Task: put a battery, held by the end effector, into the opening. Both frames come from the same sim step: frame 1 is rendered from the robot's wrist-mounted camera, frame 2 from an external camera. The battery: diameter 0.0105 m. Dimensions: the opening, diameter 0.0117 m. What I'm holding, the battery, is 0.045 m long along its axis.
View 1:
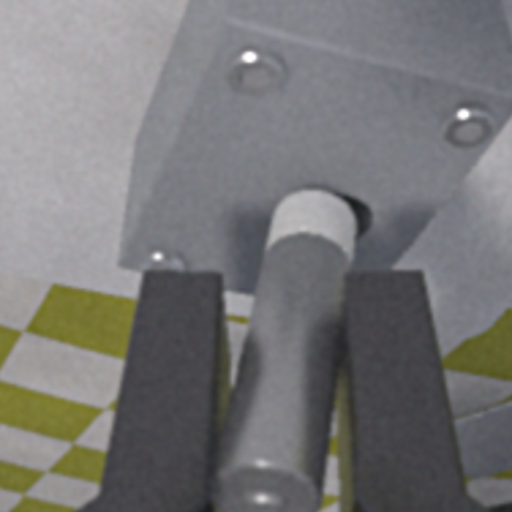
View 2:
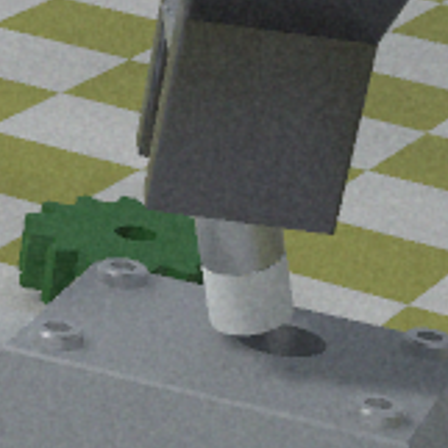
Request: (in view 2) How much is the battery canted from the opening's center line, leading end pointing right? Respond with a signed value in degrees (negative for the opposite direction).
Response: 16

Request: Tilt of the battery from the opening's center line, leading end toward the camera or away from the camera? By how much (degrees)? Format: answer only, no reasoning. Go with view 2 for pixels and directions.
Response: away, 10°

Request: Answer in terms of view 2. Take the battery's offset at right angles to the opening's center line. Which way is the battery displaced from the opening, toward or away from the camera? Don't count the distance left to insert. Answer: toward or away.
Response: toward

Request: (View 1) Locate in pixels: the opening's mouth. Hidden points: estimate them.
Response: [329, 220]

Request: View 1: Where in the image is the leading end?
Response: [314, 222]

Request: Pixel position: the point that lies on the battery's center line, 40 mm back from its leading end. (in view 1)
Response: [270, 466]

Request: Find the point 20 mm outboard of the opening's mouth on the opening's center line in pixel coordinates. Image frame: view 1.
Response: [335, 350]

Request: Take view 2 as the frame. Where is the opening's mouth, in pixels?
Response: [280, 339]

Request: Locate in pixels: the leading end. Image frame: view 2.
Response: [252, 316]

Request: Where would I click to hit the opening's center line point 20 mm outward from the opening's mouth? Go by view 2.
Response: [307, 191]

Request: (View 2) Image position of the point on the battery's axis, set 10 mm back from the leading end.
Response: [242, 247]

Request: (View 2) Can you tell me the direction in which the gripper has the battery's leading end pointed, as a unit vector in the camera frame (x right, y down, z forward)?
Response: [0.22, 0.83, 0.52]

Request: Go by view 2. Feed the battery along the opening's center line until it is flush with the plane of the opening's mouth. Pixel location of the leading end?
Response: [247, 342]

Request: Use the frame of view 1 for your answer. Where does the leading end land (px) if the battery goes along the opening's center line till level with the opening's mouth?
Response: [314, 200]

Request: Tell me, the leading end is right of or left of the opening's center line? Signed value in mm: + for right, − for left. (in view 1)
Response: -2.0

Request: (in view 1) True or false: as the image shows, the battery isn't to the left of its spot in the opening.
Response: False
